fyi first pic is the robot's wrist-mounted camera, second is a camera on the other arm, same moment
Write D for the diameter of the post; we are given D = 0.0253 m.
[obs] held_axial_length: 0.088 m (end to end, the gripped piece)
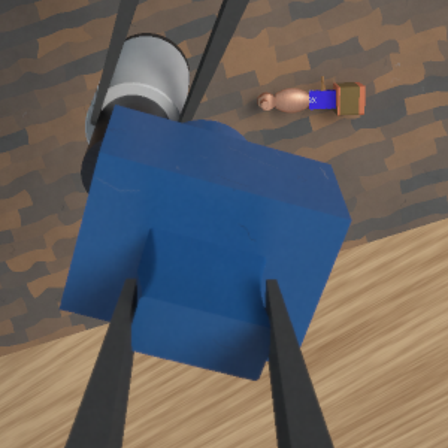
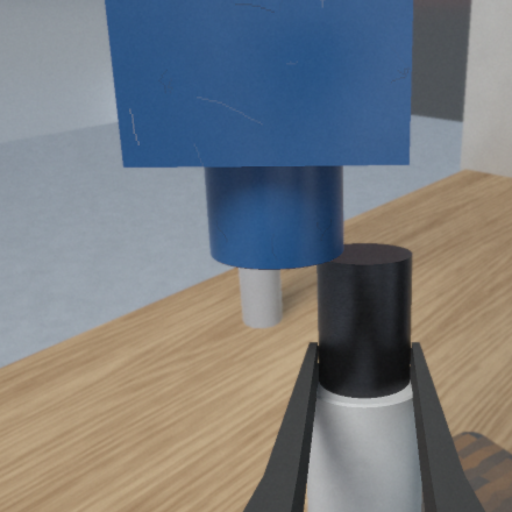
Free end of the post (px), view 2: (364, 253)
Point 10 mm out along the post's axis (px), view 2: (364, 215)
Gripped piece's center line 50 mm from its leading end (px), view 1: (201, 250)
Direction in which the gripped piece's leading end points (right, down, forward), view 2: [0.00, 0.95, 0.31]
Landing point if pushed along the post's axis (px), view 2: (278, 262)
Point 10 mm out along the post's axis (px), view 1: (119, 189)
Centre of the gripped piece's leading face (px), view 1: (202, 172)
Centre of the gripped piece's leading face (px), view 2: (277, 250)
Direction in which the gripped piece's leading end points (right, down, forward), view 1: [0.01, -0.41, 0.91]
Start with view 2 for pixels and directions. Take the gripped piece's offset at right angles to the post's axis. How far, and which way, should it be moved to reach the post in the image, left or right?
22 mm right
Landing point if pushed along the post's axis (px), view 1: (202, 167)
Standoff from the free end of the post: 3 mm
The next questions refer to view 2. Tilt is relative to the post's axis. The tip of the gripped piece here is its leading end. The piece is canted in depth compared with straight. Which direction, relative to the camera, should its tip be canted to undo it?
Toward the camera
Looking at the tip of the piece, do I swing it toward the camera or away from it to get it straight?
Toward
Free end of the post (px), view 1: (123, 174)
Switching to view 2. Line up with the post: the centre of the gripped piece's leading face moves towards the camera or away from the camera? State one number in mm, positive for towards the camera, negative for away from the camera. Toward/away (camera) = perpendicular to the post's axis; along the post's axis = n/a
-9
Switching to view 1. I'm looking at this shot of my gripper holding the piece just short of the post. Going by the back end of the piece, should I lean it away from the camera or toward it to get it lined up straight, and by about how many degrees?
Away from the camera, 3°
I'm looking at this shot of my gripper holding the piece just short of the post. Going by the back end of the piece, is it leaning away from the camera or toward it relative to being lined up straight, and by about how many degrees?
Toward the camera, 3°
